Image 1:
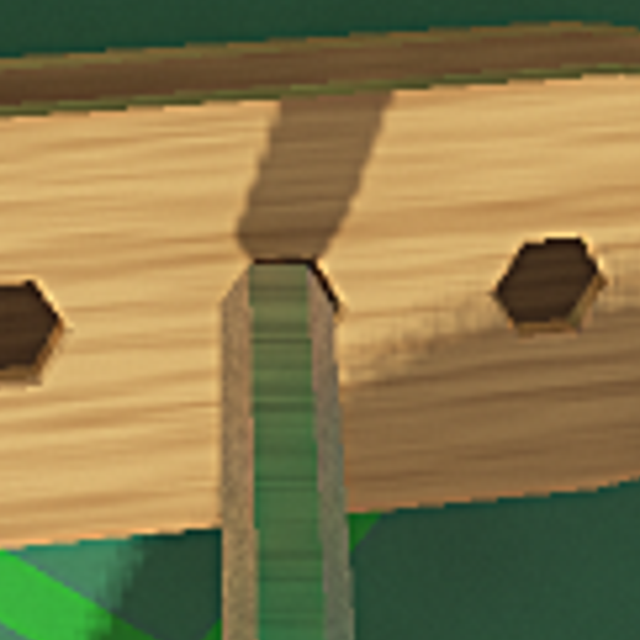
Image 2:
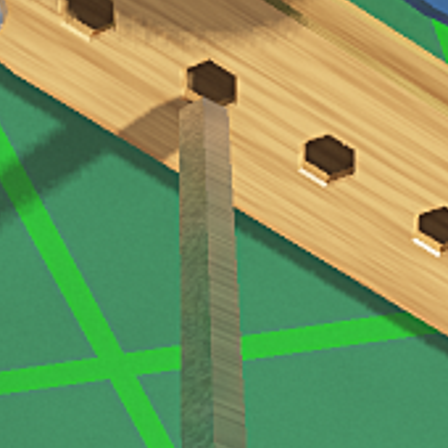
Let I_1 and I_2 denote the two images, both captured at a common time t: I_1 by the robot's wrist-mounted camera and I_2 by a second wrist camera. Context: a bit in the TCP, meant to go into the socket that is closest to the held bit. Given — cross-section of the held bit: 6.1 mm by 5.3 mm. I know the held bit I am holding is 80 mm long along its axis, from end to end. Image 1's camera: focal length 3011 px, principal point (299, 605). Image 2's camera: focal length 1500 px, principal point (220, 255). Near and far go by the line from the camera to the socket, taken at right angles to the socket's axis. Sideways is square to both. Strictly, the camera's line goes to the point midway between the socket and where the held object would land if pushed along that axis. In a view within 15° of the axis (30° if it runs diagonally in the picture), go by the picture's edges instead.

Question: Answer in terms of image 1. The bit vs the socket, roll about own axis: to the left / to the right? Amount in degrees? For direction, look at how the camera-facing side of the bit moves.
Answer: 0 degrees
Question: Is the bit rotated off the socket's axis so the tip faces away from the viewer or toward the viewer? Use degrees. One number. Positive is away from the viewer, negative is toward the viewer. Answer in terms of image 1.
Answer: -2
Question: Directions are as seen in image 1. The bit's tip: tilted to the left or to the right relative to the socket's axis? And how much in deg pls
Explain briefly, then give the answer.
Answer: Tip at (276, 302)
20 mm back along its center line: (284, 524)
If it were straight, that would be at (372, 467)
The difference has a component of 104.8 px to the left
At about 20.77 px/mm, that's 104.8 / 20.77 = 5.0 mm
Its rear end leans asin(5.0 / 20) = 14° that way, so its tip points to the right
So: Right, 14 degrees
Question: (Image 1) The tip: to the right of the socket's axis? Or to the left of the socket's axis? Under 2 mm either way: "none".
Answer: none
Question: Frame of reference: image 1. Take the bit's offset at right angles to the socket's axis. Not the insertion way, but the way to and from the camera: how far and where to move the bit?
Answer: 2.2 mm farther from the camera
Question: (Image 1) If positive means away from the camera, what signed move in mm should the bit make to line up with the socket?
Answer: +2.2 mm
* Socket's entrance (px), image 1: (285, 311)
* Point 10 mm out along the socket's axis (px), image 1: (329, 387)
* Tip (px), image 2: (203, 119)
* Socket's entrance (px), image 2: (208, 87)
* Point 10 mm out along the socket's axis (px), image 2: (186, 139)
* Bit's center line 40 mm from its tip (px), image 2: (211, 370)
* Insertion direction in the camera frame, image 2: [0.23, -0.62, 0.75]
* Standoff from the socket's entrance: 2.9 mm
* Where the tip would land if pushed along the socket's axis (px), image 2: (209, 105)
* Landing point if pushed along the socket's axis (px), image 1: (263, 281)
